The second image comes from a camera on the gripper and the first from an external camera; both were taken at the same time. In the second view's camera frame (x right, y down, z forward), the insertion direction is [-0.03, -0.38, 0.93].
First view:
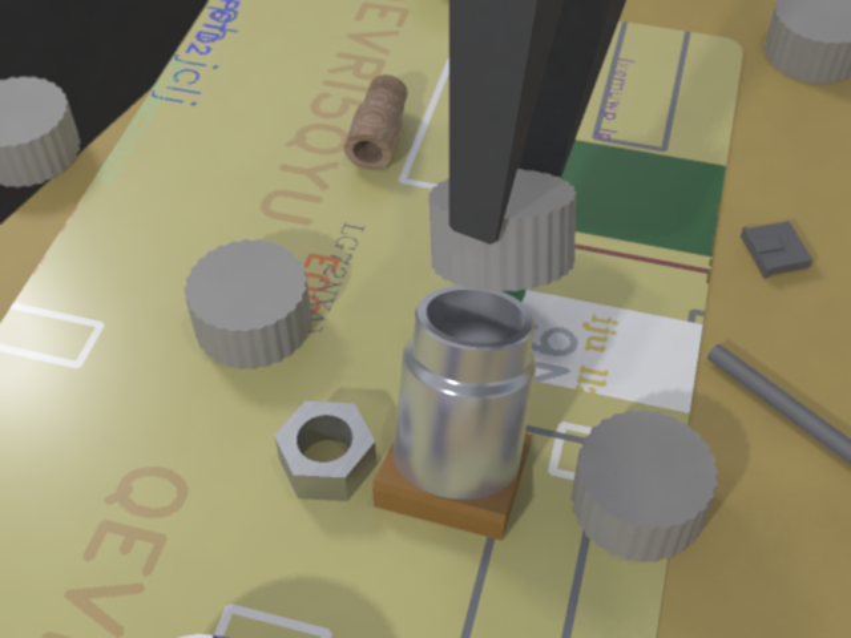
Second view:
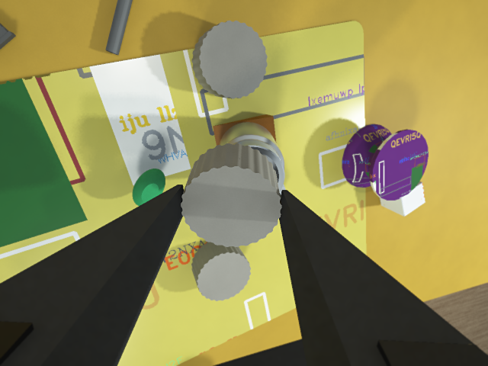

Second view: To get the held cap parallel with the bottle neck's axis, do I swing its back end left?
No
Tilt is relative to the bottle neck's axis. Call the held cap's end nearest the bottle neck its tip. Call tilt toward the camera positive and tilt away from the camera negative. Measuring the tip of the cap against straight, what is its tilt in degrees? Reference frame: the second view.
+9°
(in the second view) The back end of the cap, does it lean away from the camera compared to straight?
Yes
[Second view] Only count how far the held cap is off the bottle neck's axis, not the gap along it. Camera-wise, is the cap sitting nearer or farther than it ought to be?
nearer
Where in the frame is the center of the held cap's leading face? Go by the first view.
(502, 261)
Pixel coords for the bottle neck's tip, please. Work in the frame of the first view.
(475, 315)
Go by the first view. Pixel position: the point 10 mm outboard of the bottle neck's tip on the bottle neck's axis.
(478, 290)
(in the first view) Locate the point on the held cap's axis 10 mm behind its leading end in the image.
(502, 234)
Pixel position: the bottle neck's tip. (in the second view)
(251, 178)
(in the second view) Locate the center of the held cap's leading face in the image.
(233, 183)
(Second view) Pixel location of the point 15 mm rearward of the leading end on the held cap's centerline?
(232, 198)
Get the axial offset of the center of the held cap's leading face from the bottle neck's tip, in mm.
17
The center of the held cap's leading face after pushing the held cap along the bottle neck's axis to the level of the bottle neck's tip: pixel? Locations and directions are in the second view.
(233, 173)
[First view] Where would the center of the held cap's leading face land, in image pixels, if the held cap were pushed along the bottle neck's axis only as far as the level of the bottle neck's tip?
(496, 303)
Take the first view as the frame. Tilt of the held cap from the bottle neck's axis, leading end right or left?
Right
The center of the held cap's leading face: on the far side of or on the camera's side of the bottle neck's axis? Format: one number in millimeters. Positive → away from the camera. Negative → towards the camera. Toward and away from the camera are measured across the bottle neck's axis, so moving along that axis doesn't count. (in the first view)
10
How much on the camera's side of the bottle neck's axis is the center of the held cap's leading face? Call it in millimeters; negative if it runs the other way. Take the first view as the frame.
-10
